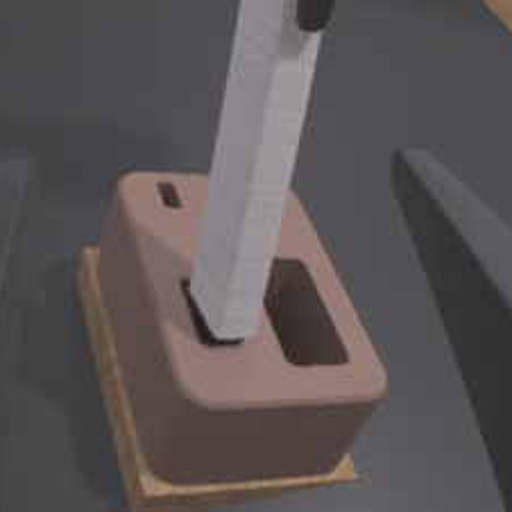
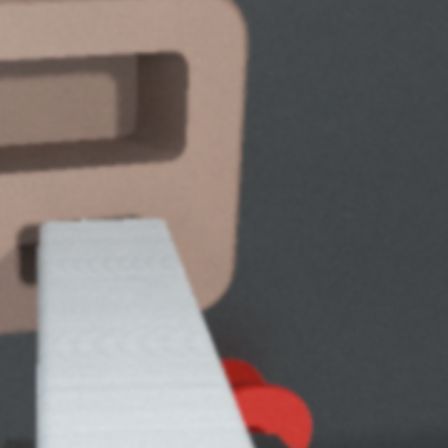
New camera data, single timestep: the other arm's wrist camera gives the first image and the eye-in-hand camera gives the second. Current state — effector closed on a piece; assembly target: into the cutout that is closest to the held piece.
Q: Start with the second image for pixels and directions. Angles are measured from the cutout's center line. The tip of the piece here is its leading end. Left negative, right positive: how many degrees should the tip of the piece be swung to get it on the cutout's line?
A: -12°
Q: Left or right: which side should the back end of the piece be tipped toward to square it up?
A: Right
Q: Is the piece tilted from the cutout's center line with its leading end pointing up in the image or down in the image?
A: up
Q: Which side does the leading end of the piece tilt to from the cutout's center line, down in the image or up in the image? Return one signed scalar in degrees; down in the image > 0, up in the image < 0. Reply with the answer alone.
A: -3
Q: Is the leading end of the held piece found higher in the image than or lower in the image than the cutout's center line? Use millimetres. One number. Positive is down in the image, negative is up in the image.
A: -1.4
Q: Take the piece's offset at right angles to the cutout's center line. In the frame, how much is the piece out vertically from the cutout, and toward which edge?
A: 1.4 mm, toward the top edge
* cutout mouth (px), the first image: (210, 309)
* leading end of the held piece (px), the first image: (221, 311)
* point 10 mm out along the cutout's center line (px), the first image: (219, 286)
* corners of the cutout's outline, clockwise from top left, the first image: (179, 277), (218, 277), (243, 343), (202, 344)
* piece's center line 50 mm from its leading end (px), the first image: (251, 161)
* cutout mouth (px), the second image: (81, 252)
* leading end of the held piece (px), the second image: (102, 249)
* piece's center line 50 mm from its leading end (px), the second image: (118, 335)
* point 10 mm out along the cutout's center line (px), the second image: (93, 264)
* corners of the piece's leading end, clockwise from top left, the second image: (39, 222), (166, 218), (164, 275), (40, 278)
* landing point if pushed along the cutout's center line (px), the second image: (98, 245)
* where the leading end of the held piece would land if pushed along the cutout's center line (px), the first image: (217, 318)
